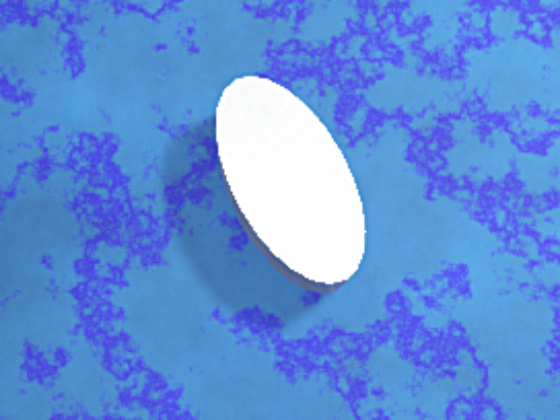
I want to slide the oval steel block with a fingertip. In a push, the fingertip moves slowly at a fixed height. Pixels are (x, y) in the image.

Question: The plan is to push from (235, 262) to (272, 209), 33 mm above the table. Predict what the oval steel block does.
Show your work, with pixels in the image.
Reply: In the image, it goes mostly up.
The center of mass is at (288, 189). Projected to the push's height, it's at (289, 184).
The push's line passes through the center of mass.
Pushing up, through the center of mass, slides it with almost no turn.
Answer: It slides along with almost no turn.
